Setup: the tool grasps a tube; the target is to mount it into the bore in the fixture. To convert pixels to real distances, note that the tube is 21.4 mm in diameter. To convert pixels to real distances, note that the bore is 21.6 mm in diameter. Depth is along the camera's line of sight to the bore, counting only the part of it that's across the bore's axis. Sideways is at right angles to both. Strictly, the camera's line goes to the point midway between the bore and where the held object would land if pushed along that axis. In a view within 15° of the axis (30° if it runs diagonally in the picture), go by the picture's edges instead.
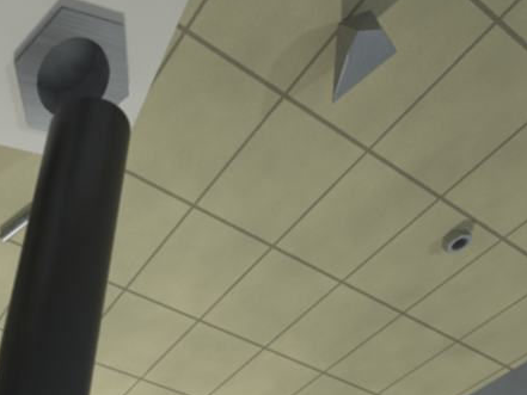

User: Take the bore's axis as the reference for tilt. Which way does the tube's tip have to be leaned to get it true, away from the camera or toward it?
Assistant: Away

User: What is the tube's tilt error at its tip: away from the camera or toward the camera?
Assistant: The tip is off by 11° toward the camera.

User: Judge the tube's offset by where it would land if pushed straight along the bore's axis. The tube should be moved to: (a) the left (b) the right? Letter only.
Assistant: b

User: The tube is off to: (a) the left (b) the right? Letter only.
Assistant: a

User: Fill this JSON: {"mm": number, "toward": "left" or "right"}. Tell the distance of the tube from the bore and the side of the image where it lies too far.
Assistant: {"mm": 1.3, "toward": "left"}

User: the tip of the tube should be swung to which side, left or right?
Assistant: left

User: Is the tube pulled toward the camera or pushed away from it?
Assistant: pushed
